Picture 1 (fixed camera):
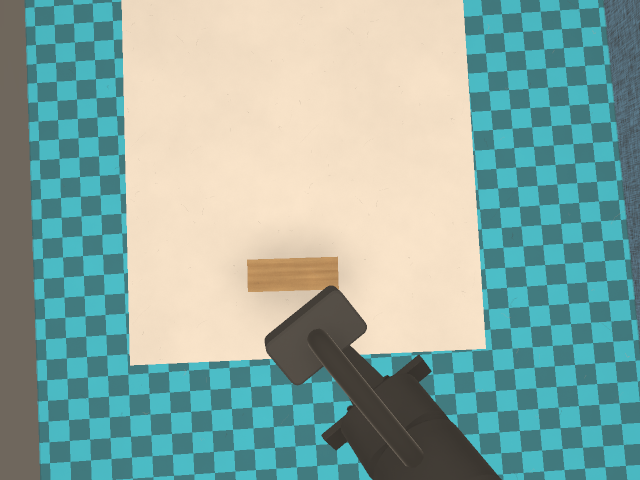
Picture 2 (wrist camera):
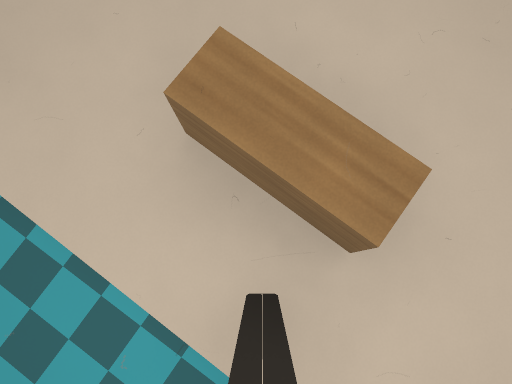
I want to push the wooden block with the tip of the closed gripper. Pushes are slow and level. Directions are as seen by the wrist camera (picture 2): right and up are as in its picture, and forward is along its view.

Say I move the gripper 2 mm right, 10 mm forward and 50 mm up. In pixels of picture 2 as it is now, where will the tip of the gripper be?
(266, 151)

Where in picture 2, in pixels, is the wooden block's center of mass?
(289, 148)

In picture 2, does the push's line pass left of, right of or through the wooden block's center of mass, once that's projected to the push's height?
Left of it

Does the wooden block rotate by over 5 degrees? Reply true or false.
true
